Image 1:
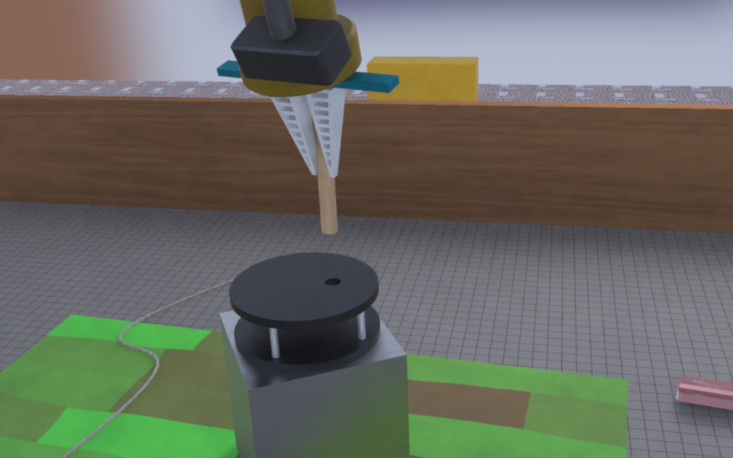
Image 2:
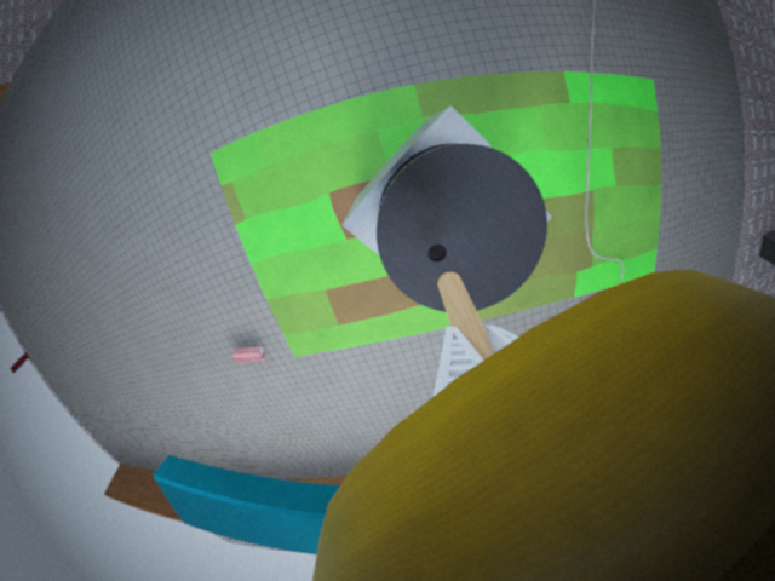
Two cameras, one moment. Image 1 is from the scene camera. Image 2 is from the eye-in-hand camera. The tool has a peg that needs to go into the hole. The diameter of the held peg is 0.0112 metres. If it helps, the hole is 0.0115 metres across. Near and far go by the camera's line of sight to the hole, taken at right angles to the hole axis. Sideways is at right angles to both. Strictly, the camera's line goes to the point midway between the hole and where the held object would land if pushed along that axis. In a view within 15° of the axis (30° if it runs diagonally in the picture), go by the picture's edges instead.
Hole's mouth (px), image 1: (333, 281)
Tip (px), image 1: (329, 230)
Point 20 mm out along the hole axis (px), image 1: (331, 256)
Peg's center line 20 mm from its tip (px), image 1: (327, 204)
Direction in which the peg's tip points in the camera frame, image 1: [0.04, 0.92, 0.39]
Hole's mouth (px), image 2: (437, 253)
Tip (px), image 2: (449, 282)
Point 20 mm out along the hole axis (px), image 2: (442, 266)
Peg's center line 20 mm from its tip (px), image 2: (458, 304)
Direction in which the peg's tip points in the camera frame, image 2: [0.00, -0.46, 0.89]
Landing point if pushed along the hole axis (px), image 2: (437, 253)
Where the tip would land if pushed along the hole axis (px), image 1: (333, 281)
